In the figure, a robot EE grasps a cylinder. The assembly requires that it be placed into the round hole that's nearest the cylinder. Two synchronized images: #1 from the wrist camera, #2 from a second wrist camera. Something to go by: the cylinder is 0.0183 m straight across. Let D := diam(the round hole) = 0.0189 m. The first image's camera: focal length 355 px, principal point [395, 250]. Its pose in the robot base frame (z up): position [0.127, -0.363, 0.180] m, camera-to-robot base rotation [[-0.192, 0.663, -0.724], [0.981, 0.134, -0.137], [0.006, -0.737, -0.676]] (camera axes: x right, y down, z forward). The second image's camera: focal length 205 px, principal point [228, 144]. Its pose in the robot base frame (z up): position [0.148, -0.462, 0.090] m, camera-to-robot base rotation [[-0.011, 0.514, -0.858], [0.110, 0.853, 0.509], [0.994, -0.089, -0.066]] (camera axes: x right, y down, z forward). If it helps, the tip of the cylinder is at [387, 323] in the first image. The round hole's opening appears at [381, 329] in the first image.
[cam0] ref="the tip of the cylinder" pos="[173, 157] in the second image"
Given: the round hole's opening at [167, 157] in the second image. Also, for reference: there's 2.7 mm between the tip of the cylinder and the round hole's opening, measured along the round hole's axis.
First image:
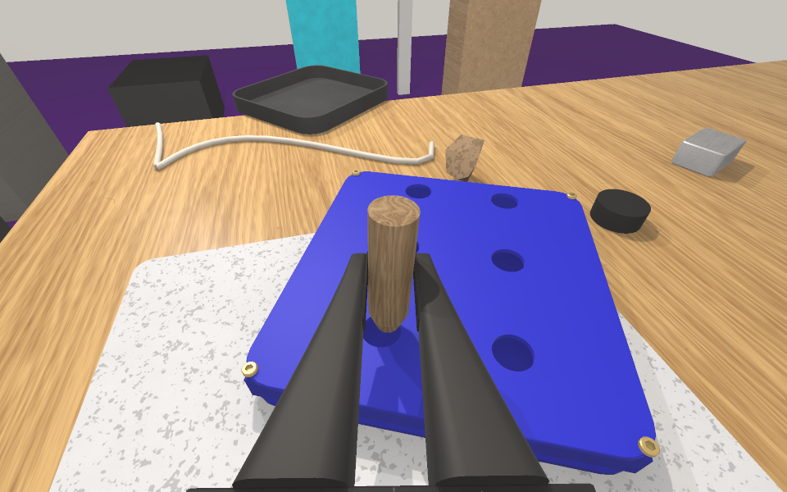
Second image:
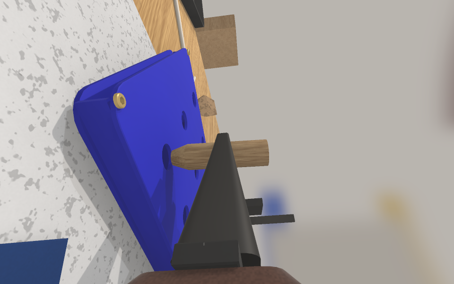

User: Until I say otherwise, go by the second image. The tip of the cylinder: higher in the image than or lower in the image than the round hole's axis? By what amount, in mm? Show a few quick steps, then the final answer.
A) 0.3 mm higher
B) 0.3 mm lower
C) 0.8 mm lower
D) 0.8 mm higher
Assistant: Tip at [173, 157], round hole at [167, 157]
Gap along the axis ≈ 2.7 mm
Pushed straight in, it lands at [169, 158]
Its miss has a component of 1.2 px down in the image
Scale that way ≈ 1.43 px/mm
Offset = 1.2 / 1.43 = 0.8 mm
Answer: C
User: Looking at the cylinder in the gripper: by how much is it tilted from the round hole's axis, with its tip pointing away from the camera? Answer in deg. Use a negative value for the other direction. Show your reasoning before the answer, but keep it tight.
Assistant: If it were straight, the cylinder would be seen about 71° from end-on
It's seen about 73° from end-on
Its back end leans 73 - 71 = 2° farther from the camera, so its tip points closer to the camera
Answer: -2
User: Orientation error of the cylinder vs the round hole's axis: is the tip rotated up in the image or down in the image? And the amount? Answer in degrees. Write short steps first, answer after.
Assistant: Tip at [173, 157]
50 mm back along its center line: [244, 153]
If it were straight, that would be at [243, 151]
The difference has a component of 2.1 px down in the image
At about 1.44 px/mm, that's 2.1 / 1.44 = 1.5 mm
Its back end leans asin(1.5 / 50) = 2° that way, so its tip points up in the image
Answer: Up, 2 degrees
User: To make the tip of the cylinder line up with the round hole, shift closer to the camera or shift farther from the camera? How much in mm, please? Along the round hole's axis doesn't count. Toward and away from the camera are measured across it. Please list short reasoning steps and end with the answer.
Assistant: The second image: tip at [173, 157], round hole at [167, 157]
The first image: tip at [387, 323], round hole at [381, 329]
Let g be the gap along the axis, d the offset away from the second image's camera, and s the offset downward in the second image
s ≈ 0.8 mm
In the second image it looks 3.8 mm out along the axis: 0.94 g + 0.35 d = 3.8
In the first image it looks 3.1 mm across the axis (right is positive): 0.73 d + 0.68 s = 3.1
Solving: g = 2.7 mm, d = 3.5 mm
Answer: Closer, 3.5 mm
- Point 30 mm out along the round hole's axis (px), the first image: [379, 287]
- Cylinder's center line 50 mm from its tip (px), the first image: [392, 244]
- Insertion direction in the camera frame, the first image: [-0.01, 0.74, 0.68]
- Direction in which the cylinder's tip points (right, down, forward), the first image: [-0.05, 0.74, 0.68]
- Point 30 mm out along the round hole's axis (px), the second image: [210, 153]
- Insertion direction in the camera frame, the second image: [-0.99, 0.09, 0.07]
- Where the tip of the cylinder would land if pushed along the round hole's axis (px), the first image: [387, 326]
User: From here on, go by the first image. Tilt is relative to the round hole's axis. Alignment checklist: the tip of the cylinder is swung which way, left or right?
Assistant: left
